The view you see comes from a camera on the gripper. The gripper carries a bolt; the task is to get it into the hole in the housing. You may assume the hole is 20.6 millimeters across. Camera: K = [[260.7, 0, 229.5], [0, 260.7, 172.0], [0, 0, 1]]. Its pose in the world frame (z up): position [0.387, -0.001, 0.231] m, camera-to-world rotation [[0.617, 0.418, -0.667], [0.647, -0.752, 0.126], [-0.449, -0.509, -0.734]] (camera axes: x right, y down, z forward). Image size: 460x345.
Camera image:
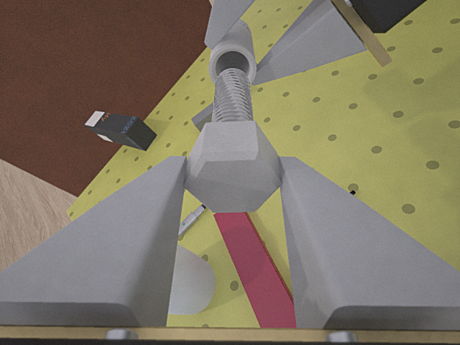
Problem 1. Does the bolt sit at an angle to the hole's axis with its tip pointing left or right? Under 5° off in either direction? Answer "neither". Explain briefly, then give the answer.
Tip at (232, 84)
50 mm back along its center line: (232, 137)
If it were straight, that would be at (232, 137)
The difference has a component of 0.2 px right
At about 2.29 px/mm, that's 0.2 / 2.29 = 0.1 mm
Its tail end leans asin(0.1 / 50) = 0° that way
Answer: neither
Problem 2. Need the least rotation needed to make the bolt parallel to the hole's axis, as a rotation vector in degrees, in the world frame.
[0, 0, 0]
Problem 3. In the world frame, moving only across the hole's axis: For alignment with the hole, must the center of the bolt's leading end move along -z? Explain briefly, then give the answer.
Move right ≈ -0.2 mm, along [0.62, 0.64, -0.45]
Move farther from the camera ≈ -3.6 mm, along [-0.17, -0.45, -0.88]
z: -0.2 × -0.45 + -3.6 × -0.88 = 3.3 mm
Answer: No
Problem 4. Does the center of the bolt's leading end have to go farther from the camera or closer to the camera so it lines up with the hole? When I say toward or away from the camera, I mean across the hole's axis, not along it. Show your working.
Tip at (232, 84), hole at (232, 70)
Gap along the axis ≈ 11.1 mm
Pushed straight in, it lands at (232, 76)
Its miss has a component of 5.8 px farther from the camera
Scale that way ≈ 1.63 px/mm
Offset = 5.8 / 1.63 = 3.6 mm
Answer: Closer
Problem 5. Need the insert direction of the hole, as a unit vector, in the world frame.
[-0.76, 0.62, -0.17]
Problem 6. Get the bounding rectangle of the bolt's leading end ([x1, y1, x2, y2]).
[216, 68, 248, 98]
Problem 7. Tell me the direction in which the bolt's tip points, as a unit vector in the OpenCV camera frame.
[0.01, -0.70, 0.71]
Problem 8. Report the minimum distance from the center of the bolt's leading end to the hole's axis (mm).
3.6 mm
